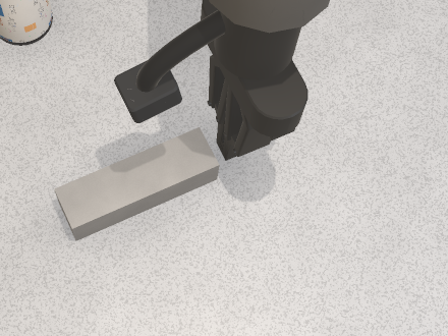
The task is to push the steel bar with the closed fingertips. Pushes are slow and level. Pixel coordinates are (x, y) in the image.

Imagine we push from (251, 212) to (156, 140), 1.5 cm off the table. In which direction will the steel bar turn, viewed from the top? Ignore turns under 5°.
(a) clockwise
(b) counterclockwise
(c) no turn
b
